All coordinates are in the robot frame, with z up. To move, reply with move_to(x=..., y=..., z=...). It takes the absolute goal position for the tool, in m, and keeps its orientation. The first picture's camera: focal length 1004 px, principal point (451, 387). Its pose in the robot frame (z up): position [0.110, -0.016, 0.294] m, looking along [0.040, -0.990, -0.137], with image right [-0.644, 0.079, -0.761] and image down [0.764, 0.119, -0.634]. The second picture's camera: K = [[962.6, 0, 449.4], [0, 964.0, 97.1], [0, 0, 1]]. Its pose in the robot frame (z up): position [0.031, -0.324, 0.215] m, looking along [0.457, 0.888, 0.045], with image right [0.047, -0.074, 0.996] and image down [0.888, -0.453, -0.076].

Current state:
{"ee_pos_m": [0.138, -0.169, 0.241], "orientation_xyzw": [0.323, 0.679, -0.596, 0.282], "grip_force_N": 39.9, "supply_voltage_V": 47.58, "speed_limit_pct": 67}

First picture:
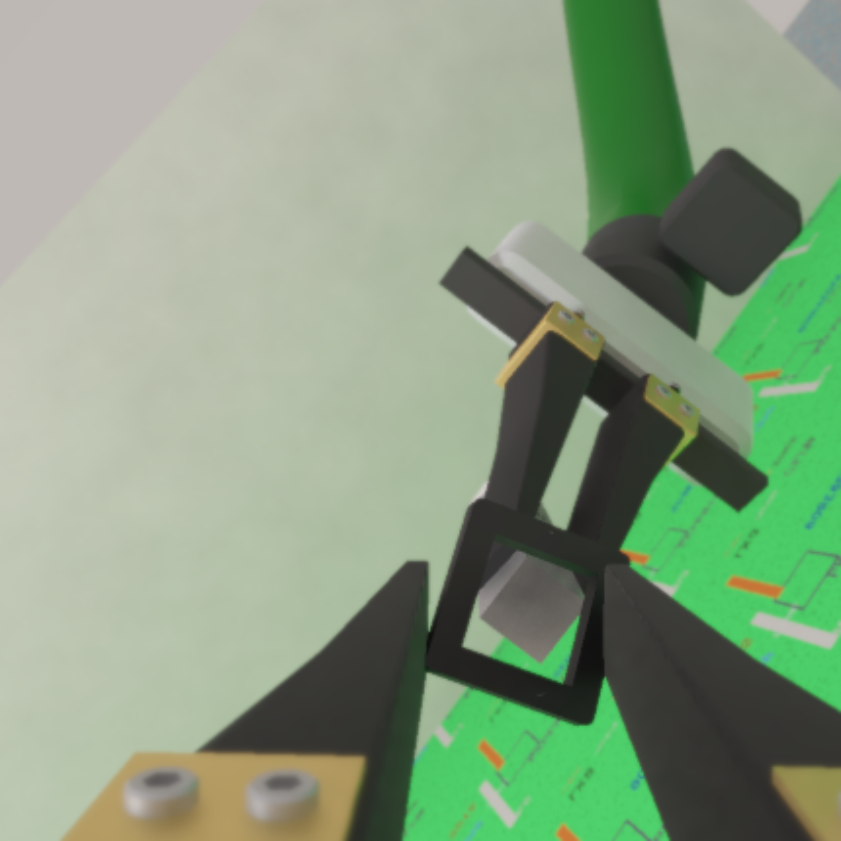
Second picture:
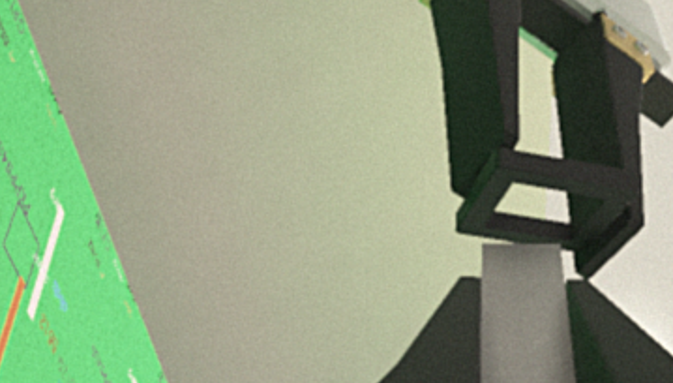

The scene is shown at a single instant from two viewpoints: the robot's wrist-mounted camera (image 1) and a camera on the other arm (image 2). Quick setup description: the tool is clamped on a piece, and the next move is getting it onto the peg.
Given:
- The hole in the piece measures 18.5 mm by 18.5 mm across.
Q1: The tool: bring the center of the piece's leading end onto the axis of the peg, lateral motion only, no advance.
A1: move_to(x=0.140, y=-0.168, z=0.236)
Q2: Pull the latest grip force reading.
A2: 39.9 N
